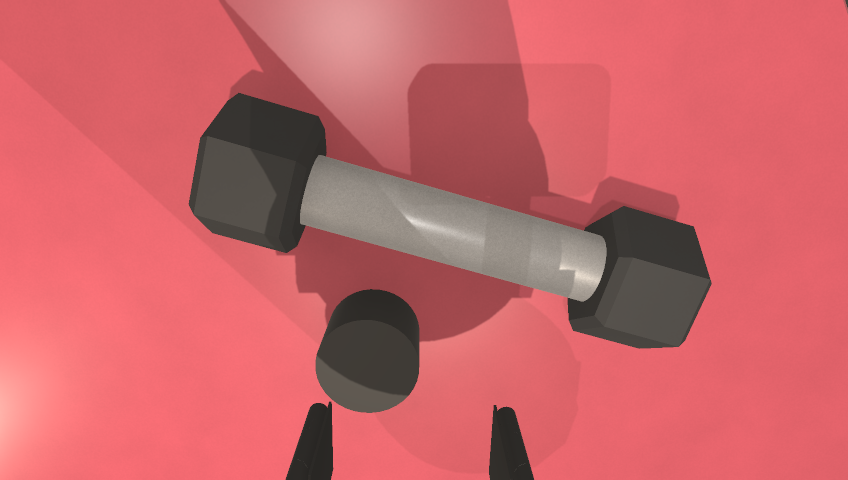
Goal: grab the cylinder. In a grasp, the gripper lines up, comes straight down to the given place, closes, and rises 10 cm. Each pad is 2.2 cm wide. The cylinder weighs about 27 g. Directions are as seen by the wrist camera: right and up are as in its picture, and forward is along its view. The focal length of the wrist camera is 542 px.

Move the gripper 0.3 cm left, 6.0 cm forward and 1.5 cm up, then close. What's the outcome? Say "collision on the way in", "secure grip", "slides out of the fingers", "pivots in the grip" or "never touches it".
collision on the way in

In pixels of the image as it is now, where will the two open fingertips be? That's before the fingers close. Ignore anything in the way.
(351, 343) and (465, 345)

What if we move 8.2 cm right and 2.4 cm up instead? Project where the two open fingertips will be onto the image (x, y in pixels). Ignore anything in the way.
(623, 350) and (780, 353)

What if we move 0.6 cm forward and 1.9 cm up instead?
(335, 365) and (488, 368)
